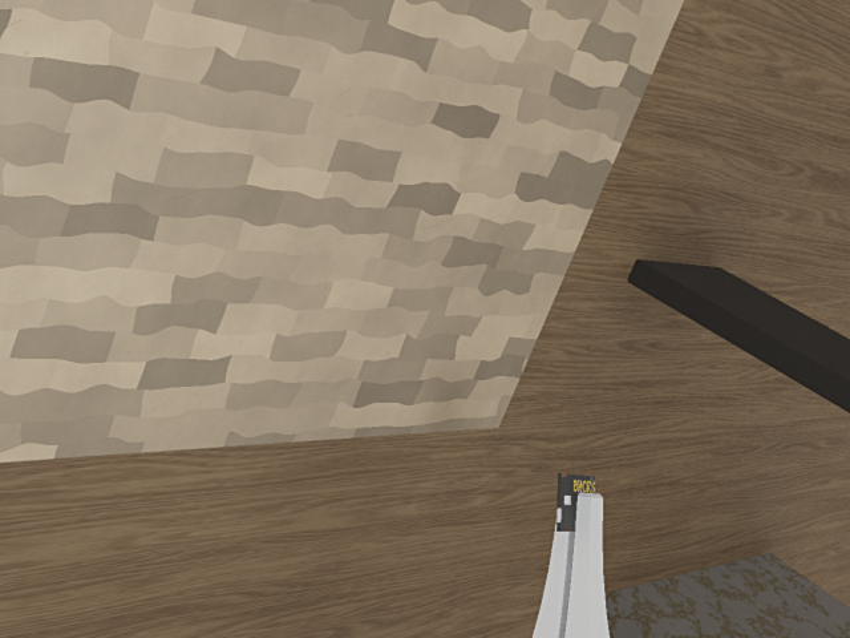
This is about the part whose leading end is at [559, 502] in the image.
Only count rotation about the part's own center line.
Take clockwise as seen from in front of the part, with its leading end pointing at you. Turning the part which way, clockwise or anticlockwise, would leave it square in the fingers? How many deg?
clockwise, 3 degrees
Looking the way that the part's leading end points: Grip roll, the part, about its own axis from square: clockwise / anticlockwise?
clockwise
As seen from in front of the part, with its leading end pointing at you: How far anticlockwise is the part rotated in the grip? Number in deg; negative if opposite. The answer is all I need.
3
